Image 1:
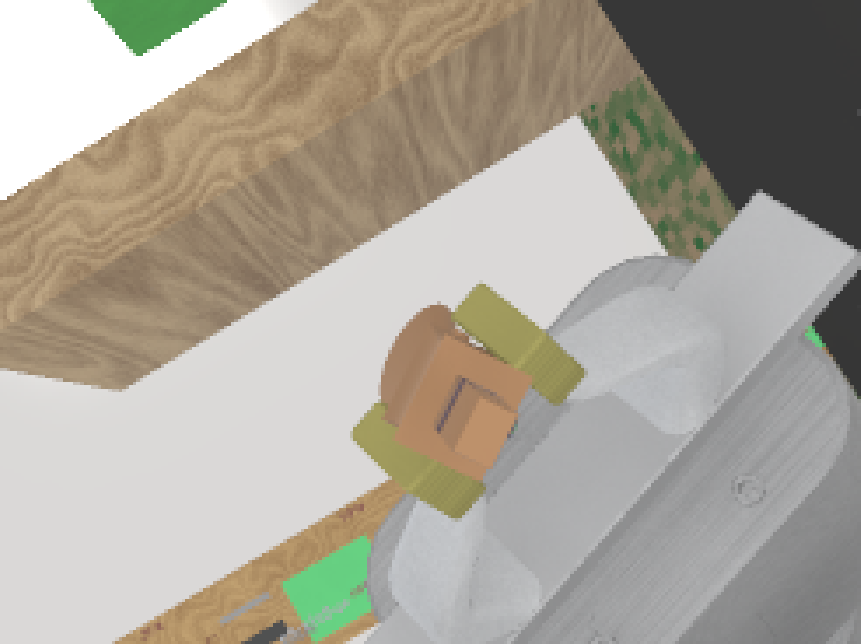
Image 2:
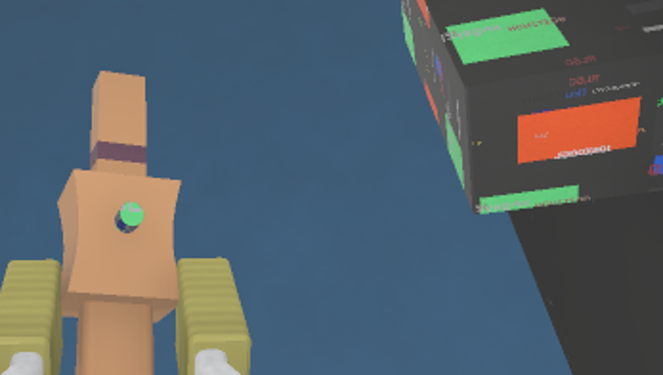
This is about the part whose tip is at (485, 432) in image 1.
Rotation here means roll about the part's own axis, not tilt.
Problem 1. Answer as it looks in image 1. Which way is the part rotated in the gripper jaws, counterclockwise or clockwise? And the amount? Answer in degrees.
Counterclockwise, 14 degrees

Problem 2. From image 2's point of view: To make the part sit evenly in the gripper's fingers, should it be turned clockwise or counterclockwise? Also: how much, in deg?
Counterclockwise, 14 degrees
